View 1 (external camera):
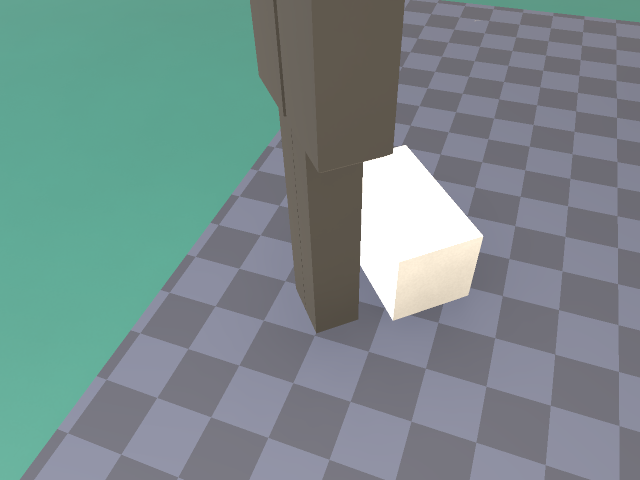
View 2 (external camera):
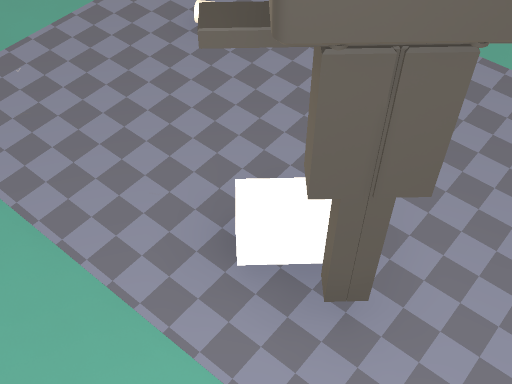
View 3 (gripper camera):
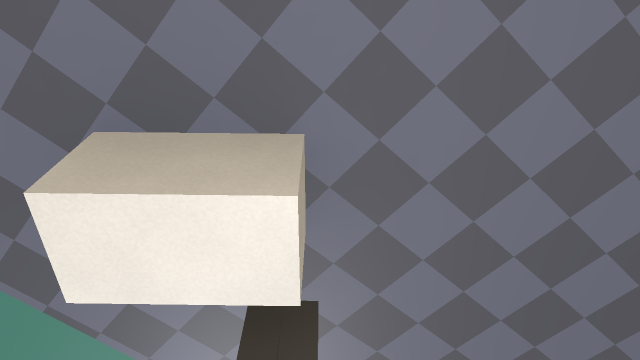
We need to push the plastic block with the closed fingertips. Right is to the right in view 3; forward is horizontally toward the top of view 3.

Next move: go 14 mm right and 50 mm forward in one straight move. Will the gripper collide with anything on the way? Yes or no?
Yes
